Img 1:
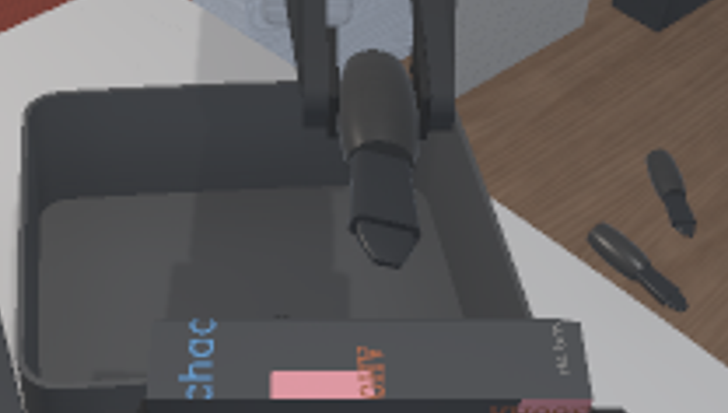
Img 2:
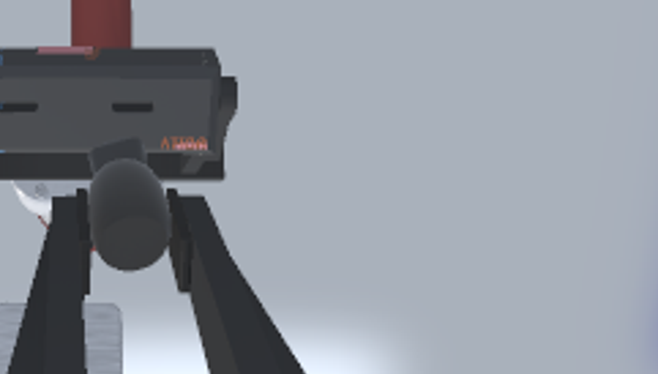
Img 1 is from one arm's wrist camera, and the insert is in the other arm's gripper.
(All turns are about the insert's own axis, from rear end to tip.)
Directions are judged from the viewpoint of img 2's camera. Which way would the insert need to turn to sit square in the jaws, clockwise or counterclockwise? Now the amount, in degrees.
Clockwise, 16 degrees

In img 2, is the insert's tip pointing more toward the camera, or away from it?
Away

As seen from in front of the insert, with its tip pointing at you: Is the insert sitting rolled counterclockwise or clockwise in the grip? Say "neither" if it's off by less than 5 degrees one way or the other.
Clockwise

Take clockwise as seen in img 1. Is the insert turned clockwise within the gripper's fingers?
Yes

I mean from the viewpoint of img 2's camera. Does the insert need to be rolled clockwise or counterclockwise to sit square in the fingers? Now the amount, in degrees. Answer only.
Clockwise, 16 degrees

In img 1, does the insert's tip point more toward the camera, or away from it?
Toward
